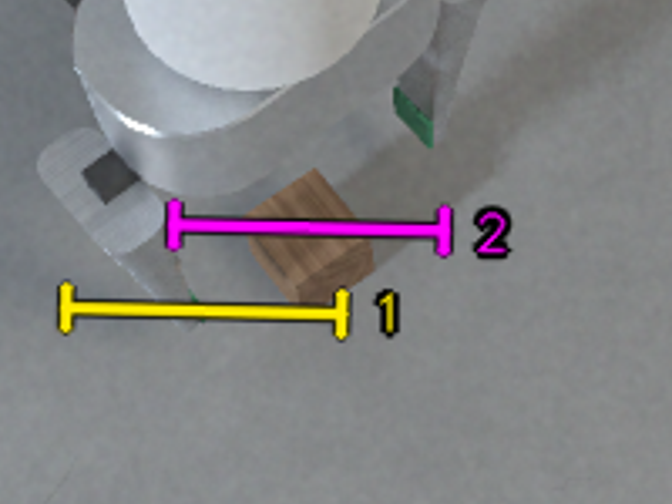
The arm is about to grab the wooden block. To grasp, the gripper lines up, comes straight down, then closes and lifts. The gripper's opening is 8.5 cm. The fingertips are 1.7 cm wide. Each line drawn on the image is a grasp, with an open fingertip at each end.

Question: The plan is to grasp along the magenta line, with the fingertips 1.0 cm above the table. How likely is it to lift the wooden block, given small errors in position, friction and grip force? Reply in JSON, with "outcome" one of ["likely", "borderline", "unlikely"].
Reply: {"outcome": "likely"}
